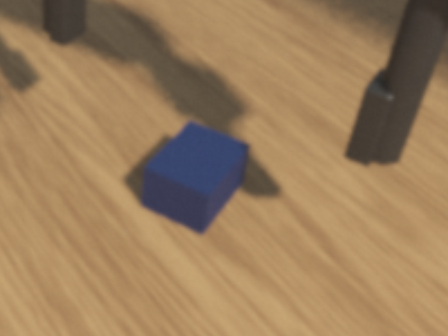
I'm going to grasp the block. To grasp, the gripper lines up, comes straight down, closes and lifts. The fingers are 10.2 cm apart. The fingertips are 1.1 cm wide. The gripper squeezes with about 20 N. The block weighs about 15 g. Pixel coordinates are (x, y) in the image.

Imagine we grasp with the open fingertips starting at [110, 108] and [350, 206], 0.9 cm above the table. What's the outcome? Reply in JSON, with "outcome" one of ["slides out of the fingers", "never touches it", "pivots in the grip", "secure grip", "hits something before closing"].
{"outcome": "secure grip"}
